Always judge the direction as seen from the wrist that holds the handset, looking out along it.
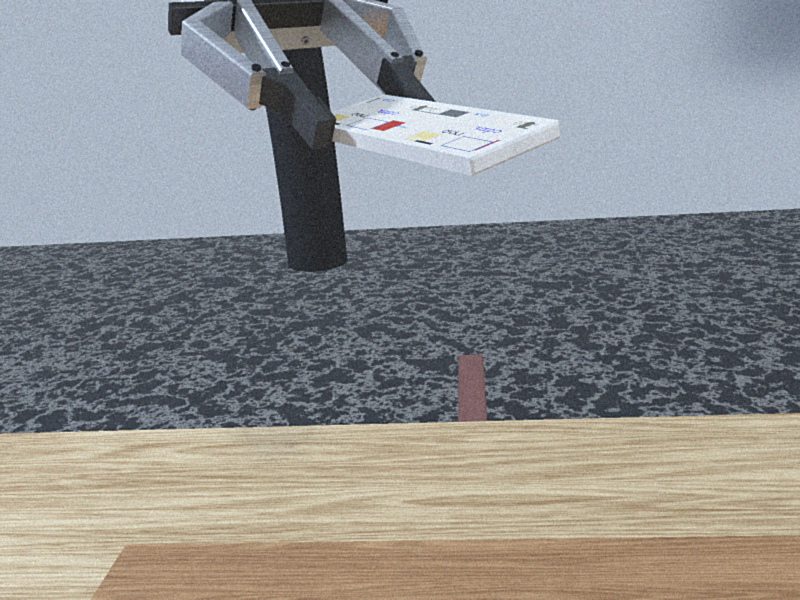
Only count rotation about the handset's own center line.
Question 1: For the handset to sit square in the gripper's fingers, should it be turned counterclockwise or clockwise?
counterclockwise
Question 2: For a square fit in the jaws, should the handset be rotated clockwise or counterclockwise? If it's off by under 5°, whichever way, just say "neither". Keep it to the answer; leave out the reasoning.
counterclockwise
